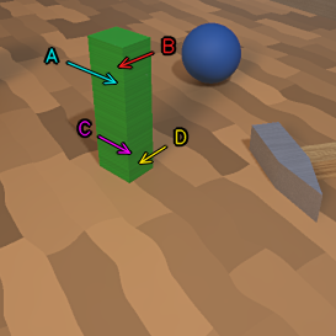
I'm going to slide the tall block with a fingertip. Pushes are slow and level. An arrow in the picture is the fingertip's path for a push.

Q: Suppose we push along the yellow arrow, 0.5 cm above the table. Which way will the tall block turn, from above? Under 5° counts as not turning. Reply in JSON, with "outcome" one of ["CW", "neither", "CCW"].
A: {"outcome": "CW"}
